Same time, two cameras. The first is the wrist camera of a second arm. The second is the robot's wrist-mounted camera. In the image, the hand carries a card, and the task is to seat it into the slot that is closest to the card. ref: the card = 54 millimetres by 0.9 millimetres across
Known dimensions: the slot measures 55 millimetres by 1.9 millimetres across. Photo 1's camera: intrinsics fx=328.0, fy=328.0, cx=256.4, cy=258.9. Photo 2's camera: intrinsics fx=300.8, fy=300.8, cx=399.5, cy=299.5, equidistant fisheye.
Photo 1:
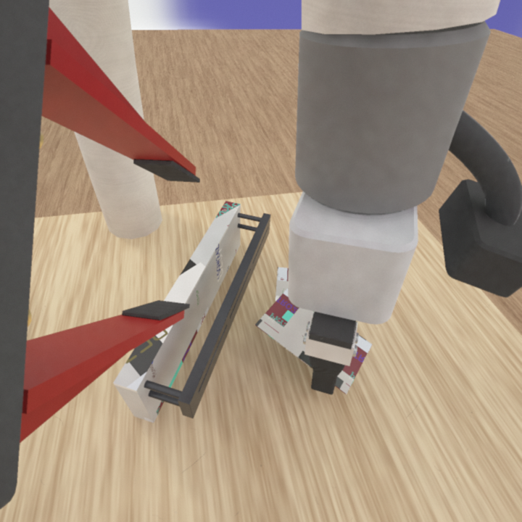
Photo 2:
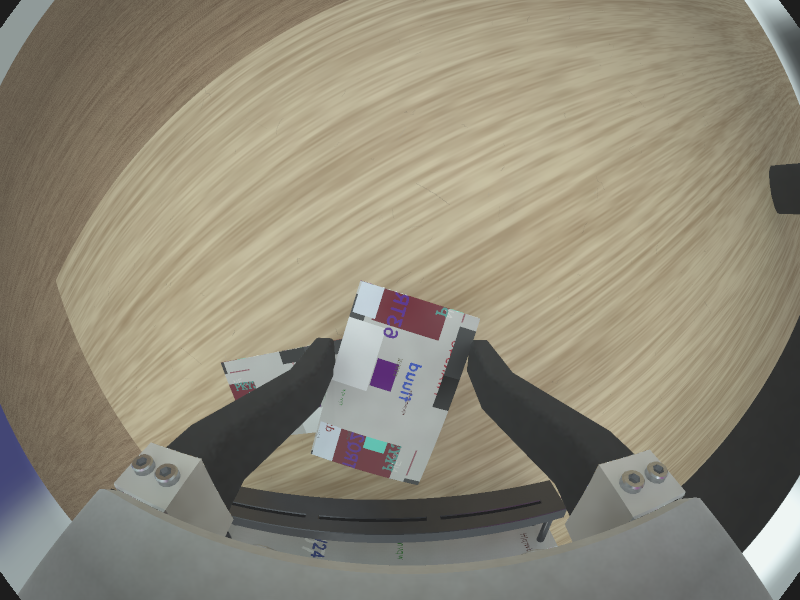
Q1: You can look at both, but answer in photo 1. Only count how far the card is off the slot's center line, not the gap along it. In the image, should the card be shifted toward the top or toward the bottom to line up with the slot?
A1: Toward the top

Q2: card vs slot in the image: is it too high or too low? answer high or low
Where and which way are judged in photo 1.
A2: low

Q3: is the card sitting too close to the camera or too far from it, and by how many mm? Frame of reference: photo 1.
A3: too far from the camera, 7.8 mm

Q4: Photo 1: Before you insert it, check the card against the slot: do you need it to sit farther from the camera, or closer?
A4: Closer

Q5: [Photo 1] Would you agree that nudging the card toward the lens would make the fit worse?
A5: No

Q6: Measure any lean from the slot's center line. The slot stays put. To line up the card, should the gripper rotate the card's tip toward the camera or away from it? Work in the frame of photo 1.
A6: Rotate the tip 5° toward the camera.

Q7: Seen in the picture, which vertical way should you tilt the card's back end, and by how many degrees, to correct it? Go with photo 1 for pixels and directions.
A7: Up, 21°

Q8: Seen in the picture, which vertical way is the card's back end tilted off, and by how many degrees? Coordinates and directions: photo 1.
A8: Down, 21°

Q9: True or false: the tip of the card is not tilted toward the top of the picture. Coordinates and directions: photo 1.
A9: False
